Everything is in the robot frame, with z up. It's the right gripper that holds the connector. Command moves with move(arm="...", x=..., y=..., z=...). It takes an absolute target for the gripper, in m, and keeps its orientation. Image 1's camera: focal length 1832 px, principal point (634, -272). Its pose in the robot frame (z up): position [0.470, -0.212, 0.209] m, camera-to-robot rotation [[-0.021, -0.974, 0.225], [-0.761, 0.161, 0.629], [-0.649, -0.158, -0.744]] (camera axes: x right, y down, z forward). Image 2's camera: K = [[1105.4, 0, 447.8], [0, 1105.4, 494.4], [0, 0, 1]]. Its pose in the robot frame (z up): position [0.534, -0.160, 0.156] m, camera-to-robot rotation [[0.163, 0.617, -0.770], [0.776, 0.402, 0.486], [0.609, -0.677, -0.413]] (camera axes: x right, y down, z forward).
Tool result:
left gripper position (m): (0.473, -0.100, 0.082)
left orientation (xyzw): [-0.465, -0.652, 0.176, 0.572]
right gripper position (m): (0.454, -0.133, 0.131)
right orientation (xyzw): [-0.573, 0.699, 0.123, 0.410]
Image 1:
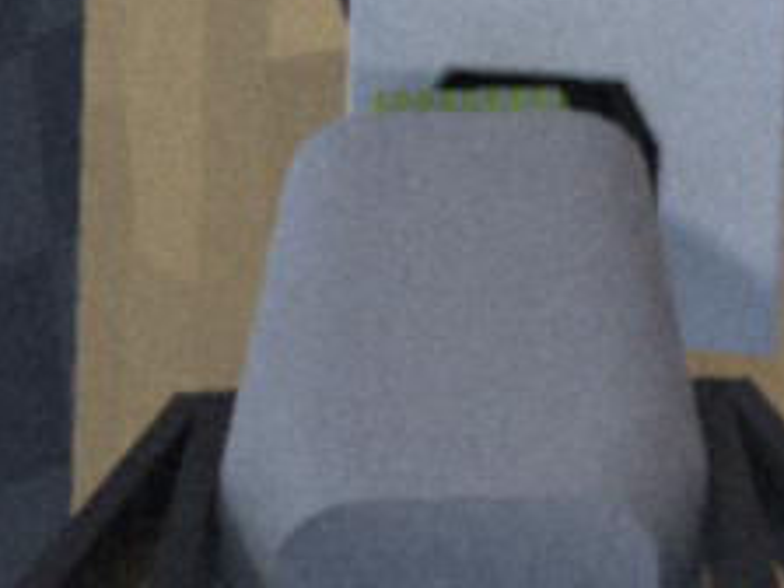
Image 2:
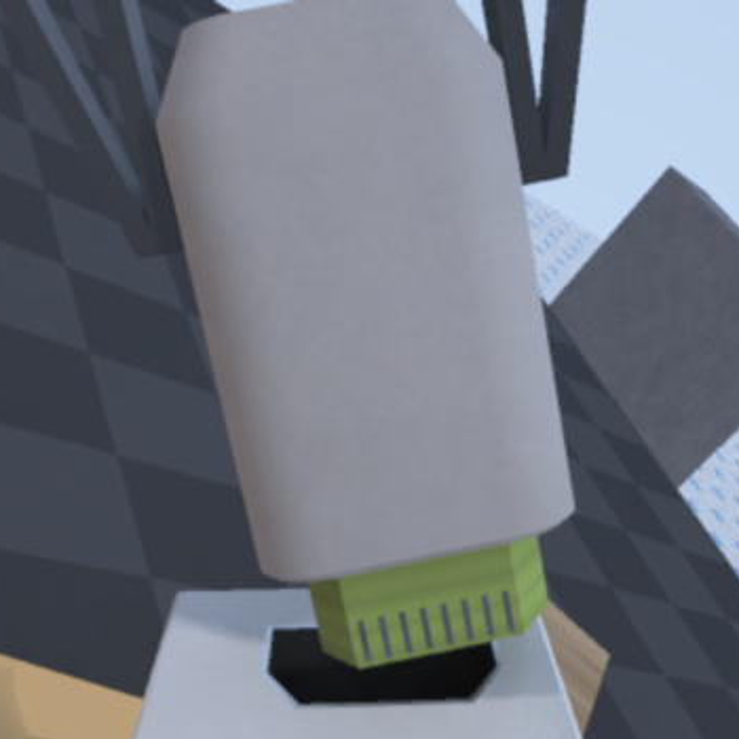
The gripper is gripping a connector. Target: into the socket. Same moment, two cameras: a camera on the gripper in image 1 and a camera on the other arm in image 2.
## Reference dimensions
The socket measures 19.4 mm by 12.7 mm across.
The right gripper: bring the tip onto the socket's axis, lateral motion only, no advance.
move(arm="right", x=0.454, y=-0.137, z=0.128)
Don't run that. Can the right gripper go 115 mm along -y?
move(arm="right", x=0.454, y=-0.248, z=0.131)
